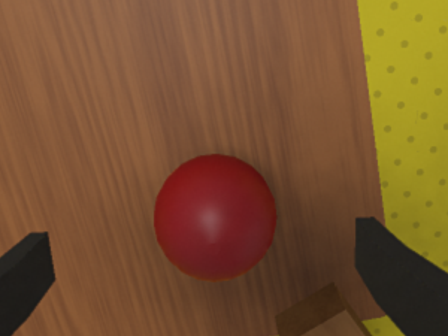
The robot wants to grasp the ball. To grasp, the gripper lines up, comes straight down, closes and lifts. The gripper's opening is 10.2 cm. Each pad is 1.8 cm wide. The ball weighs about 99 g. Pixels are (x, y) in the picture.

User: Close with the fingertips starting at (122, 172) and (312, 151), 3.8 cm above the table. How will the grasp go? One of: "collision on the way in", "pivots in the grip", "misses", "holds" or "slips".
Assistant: slips
